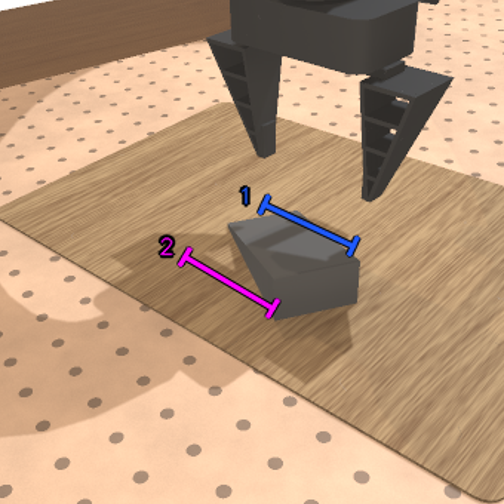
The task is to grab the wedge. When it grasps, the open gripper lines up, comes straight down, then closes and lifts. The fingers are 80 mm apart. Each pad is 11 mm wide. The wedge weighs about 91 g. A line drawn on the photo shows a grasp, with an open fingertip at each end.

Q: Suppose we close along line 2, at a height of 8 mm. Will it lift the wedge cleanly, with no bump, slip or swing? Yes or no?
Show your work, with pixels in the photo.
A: Open fingertips: (185, 256) and (272, 308)
Way in: a finger hits the wedge at (273, 279).
Answer: No
